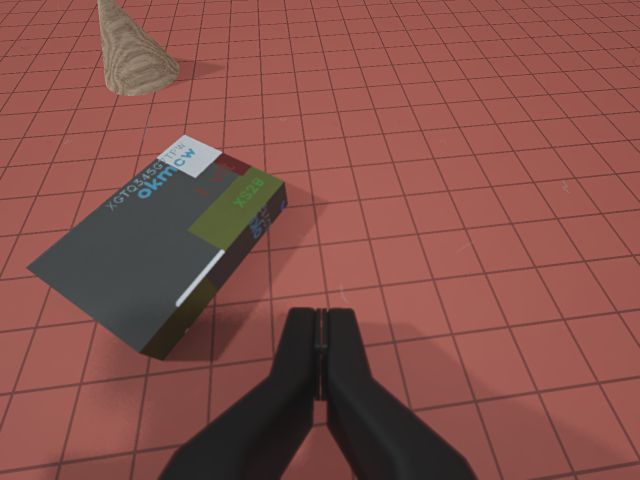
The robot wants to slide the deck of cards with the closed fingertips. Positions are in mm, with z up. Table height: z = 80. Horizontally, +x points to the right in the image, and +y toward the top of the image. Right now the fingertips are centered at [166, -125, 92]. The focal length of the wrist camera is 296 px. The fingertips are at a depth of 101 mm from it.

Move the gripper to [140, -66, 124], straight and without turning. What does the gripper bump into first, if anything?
Nothing

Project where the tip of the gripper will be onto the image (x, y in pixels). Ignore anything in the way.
[248, 138]

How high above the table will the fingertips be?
44 mm
